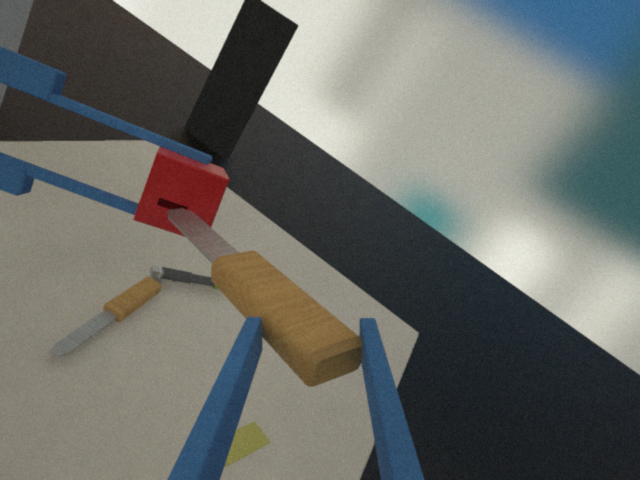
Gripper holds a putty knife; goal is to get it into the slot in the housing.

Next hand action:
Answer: Tilt the putty knife's rear end 18.4 degrees to the left and 7.3 degrees toward the top of the picture, pivoting on its tip. Twist it 22.5 degrees clockwise, as seen from its rear end. Shift the putty knife 1.1 mm to the left and 1.1 mm toward the top of the picture. Then guide it straight in.
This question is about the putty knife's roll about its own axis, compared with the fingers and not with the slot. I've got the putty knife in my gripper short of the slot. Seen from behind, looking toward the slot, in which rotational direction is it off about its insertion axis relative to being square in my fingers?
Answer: Clockwise
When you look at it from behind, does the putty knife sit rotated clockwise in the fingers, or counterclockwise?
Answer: clockwise
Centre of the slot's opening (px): [172, 206]
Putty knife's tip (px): [175, 210]
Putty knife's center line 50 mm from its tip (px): [217, 249]
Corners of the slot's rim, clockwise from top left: [159, 197], [188, 207], [185, 214], [156, 205]
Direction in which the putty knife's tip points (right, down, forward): [-0.55, -0.35, 0.76]
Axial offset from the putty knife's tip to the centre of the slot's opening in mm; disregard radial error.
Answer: Hard to tell from nearly end-on: probably 0 to 18 mm. A side view would help.
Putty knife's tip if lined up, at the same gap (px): [172, 207]
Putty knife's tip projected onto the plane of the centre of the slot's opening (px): [175, 208]
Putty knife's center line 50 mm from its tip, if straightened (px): [172, 238]
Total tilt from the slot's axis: 19.9 degrees
